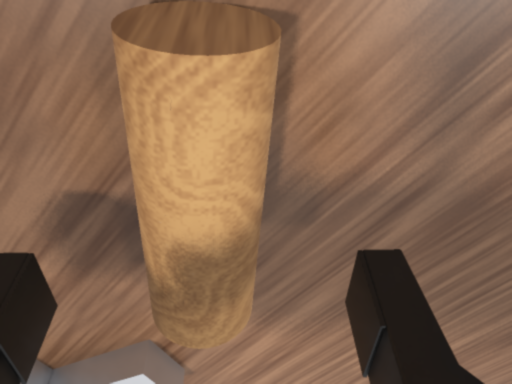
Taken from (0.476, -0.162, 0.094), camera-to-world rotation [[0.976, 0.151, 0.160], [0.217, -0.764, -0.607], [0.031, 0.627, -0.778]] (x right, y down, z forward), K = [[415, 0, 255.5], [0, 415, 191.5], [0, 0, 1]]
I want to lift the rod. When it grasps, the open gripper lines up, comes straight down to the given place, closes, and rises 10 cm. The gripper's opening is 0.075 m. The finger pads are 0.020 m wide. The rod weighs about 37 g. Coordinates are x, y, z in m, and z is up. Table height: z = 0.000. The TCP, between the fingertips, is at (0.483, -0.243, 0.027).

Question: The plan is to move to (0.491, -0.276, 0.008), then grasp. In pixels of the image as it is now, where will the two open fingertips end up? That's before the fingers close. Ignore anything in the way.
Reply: (102, 298) and (327, 295)

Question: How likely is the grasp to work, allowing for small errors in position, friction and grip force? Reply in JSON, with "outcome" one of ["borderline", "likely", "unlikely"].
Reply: {"outcome": "likely"}
